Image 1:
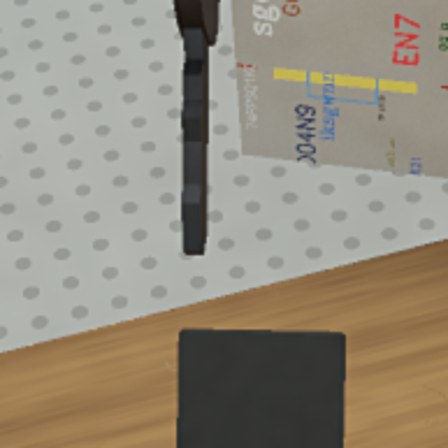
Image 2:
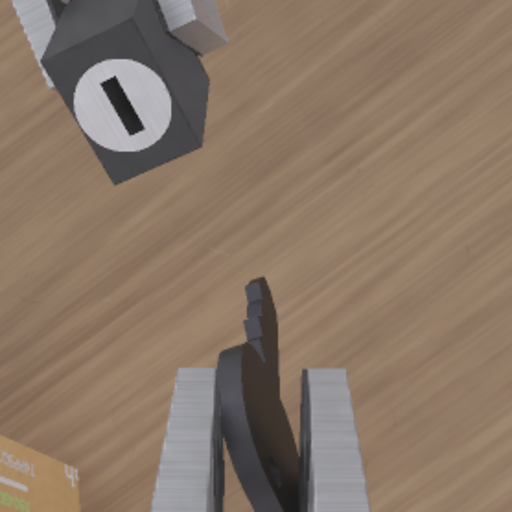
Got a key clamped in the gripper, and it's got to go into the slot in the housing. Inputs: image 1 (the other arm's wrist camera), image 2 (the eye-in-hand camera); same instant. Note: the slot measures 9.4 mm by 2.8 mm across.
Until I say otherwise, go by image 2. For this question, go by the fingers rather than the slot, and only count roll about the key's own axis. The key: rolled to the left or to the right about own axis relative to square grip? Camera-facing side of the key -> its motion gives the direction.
left

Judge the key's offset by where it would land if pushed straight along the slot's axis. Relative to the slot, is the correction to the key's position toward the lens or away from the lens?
Toward the lens

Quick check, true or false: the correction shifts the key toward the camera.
True

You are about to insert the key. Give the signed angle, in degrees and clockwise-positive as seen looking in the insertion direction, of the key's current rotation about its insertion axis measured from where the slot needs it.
+4.6°

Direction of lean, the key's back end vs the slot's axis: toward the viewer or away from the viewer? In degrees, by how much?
away, 0.6 degrees

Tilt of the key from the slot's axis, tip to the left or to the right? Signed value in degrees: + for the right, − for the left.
-0.9

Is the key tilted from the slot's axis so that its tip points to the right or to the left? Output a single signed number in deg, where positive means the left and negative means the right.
0.9
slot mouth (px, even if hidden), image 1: (262, 336)
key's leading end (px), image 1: (193, 253)
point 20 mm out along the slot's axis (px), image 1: (265, 139)
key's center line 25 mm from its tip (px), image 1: (195, 50)
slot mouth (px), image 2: (122, 106)
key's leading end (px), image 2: (260, 285)
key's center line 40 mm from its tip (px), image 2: (262, 448)
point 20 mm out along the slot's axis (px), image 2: (107, 162)
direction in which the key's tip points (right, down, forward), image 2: [-0.02, -0.60, 0.80]
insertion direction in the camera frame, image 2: [-0.01, -0.59, 0.81]
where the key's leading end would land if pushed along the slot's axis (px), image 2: (260, 247)
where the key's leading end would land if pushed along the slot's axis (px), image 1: (192, 350)

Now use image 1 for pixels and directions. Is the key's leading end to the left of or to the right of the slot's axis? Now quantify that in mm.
left, 8 mm

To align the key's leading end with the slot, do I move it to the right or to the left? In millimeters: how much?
right, 8 mm
